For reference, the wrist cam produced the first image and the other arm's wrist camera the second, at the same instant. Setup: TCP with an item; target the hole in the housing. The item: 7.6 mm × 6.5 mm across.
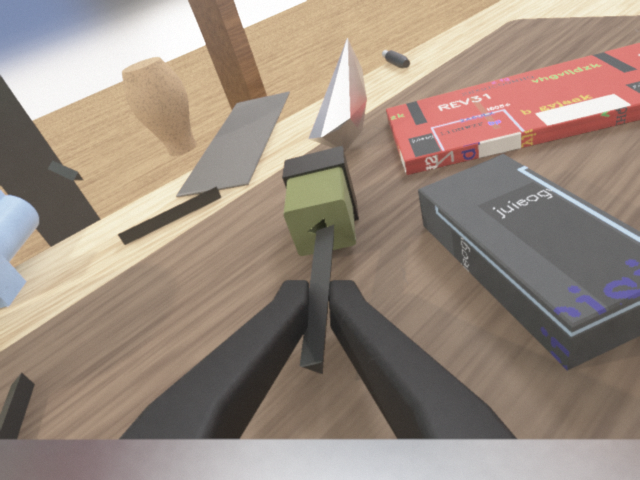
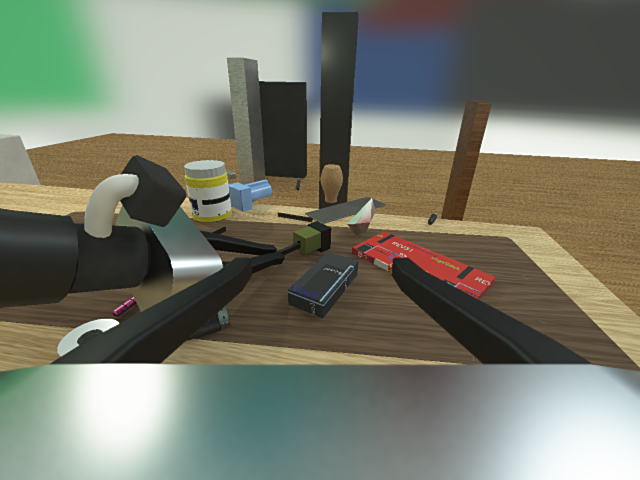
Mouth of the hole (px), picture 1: [320, 229]
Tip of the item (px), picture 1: [328, 230]
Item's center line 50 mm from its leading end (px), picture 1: [316, 350]
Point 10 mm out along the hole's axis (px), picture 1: [320, 245]
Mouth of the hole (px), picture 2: [299, 243]
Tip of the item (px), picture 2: [299, 244]
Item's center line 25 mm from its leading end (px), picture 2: [280, 252]
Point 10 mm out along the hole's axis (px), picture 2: [292, 245]
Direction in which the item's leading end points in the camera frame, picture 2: [0.80, -0.34, 0.49]
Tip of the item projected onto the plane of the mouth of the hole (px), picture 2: [300, 244]
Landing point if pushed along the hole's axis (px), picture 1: [328, 227]
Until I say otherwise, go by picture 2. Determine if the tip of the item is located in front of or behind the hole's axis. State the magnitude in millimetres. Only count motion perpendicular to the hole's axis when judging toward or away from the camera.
In front, 2.3 mm
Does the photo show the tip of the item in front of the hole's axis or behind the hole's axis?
In front
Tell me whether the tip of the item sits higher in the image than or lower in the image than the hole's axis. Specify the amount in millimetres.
Lower, 1.7 mm
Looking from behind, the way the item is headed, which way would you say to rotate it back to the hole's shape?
Counterclockwise.
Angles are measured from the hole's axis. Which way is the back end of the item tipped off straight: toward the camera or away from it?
The back end is tipped away from the camera.
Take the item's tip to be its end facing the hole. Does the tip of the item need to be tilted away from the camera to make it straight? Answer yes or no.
yes
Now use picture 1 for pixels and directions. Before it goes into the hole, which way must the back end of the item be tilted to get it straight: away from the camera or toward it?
The back end must be tilted 7.4° toward the camera.
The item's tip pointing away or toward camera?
toward
